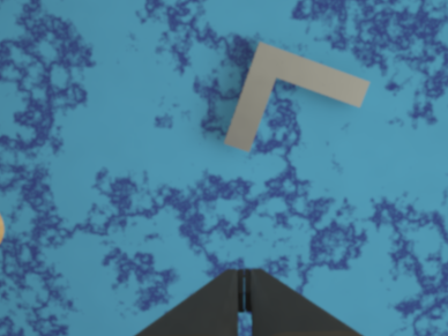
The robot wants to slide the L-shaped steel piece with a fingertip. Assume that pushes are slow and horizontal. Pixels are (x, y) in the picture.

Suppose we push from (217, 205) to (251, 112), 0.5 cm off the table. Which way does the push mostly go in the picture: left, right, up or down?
up

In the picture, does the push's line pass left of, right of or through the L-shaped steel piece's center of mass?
Left of it

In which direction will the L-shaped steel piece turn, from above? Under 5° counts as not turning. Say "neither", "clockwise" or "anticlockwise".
clockwise
